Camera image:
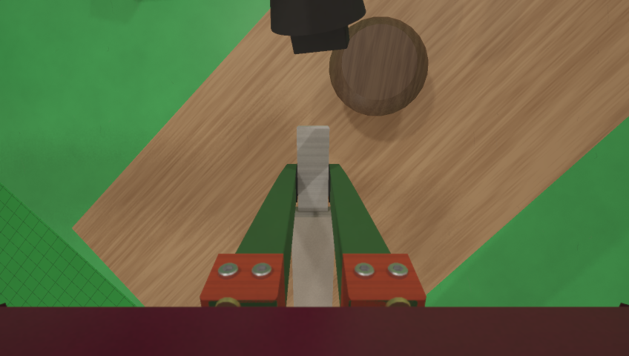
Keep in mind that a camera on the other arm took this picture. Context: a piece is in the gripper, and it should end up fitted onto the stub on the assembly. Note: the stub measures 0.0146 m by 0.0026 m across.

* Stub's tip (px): (313,126)
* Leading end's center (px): (321,47)
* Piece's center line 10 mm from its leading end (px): (318,21)
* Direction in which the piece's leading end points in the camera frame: [0.17, 0.75, 0.64]
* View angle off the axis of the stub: 73°
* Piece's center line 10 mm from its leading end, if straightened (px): (322,20)
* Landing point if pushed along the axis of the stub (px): (321,123)
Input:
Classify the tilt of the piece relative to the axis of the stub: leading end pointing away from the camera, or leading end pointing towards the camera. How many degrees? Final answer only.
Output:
Away, 14°
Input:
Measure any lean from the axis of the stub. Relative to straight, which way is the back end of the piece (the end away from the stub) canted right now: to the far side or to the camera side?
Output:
Camera side
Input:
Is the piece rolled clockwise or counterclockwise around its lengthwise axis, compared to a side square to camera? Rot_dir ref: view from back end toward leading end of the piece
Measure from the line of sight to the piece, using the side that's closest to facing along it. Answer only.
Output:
Clockwise
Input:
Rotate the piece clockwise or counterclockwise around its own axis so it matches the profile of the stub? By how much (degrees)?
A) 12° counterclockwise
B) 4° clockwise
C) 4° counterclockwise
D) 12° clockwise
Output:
A
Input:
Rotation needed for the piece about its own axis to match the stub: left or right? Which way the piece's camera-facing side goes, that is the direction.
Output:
Right
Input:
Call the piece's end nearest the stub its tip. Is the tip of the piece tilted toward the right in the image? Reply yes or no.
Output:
yes
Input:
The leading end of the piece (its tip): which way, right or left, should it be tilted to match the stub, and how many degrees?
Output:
Left, 10°
